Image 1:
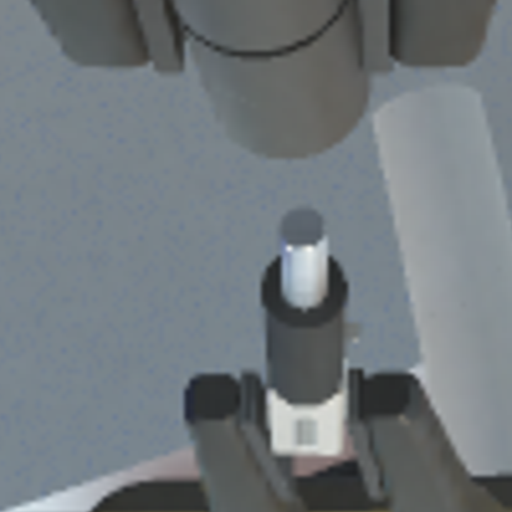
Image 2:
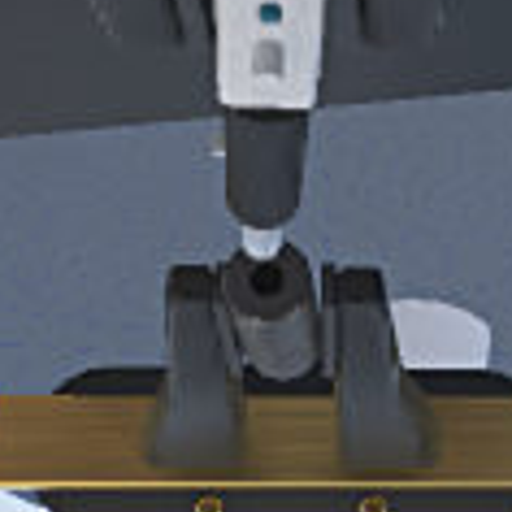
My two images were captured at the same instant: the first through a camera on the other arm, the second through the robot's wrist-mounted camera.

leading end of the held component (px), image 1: [302, 228]
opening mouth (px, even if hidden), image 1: [291, 89]
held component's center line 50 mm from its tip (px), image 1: [306, 391]
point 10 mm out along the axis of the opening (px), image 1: [305, 145]
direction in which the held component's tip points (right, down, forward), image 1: [0.06, -0.40, -0.91]
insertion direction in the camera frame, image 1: [-0.05, -0.41, -0.91]
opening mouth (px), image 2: [267, 279]
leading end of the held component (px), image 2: [262, 242]
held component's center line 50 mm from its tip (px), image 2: [269, 43]
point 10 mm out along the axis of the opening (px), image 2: [259, 255]
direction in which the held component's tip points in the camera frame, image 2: [-0.13, 0.41, 0.90]
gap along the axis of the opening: 21.4 mm
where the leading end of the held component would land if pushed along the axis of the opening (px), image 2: [277, 297]
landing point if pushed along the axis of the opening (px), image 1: [270, 119]

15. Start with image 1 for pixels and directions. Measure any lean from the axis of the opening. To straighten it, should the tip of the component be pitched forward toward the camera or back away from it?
The tip should be pitched back away from the camera.

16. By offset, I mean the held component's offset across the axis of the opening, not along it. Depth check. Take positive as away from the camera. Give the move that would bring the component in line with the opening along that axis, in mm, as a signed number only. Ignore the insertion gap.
+2.1

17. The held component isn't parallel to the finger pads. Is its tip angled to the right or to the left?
right

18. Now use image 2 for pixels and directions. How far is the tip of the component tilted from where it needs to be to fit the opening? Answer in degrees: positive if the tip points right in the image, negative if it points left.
-6°

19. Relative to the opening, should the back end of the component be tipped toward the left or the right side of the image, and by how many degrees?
Toward the left side, 6 degrees

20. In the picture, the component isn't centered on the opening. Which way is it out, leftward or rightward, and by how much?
Rightward, 0.7 mm

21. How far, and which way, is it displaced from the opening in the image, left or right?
0.7 mm right
